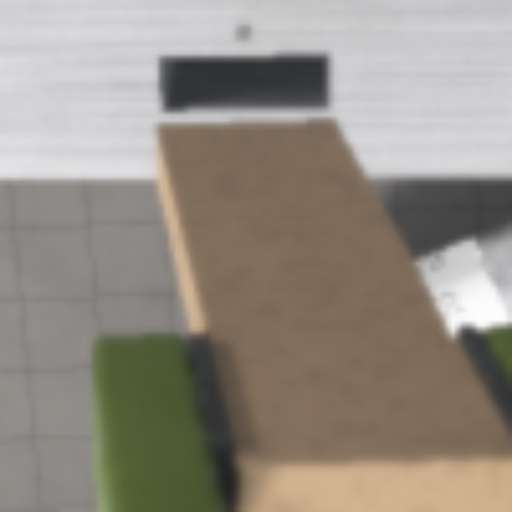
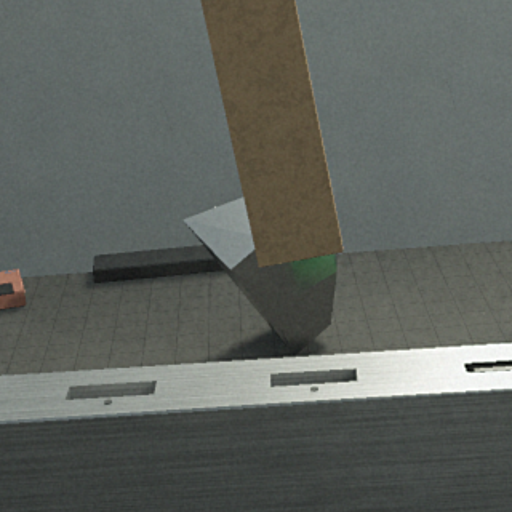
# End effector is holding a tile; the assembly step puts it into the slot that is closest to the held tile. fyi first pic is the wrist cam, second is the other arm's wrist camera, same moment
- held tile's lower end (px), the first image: [244, 146]
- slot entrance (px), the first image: [244, 83]
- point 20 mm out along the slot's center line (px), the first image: [237, 125]
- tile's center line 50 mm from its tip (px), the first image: [298, 286]
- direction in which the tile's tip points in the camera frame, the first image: [0.00, -0.26, 0.97]
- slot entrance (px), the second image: [313, 377]
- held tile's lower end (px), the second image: [301, 255]
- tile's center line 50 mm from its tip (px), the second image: [258, 50]
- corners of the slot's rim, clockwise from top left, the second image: [270, 373], [356, 368], [358, 381], [270, 387]
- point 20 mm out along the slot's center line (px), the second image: [309, 301]
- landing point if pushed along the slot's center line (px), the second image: [308, 379]
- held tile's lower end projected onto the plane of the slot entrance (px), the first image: [255, 76]
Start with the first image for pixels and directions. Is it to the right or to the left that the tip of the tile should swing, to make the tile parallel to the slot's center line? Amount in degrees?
right, 8 degrees
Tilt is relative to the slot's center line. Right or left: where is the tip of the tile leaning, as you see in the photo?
left
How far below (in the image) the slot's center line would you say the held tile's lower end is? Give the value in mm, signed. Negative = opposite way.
-1.0
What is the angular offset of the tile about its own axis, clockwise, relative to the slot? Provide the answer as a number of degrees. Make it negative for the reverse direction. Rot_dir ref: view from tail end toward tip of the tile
1
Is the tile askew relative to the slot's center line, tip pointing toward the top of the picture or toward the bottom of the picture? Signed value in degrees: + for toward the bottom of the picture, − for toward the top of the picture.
1
